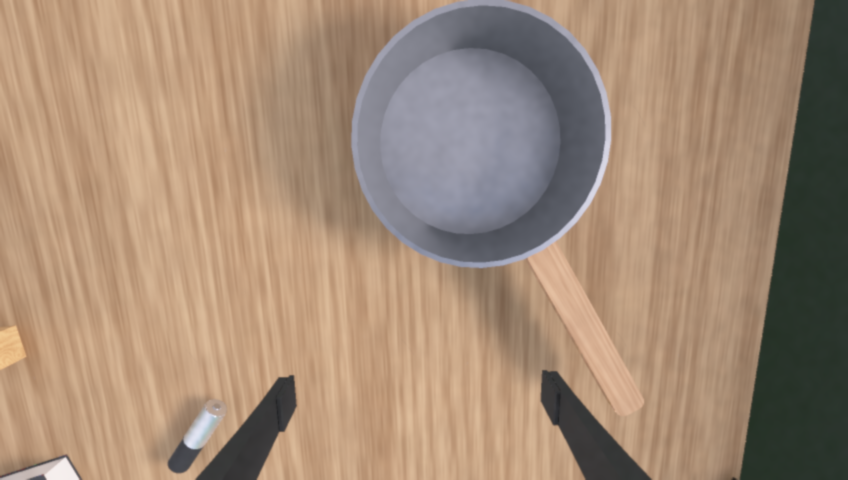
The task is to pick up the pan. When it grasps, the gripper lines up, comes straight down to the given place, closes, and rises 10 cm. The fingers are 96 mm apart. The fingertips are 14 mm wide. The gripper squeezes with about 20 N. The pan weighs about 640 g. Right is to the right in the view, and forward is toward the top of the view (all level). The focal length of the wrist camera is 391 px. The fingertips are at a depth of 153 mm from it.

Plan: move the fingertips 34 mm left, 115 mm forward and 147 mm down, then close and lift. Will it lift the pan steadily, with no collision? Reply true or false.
false

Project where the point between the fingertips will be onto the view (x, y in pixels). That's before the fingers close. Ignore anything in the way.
(368, 119)

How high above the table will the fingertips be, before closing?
17 mm
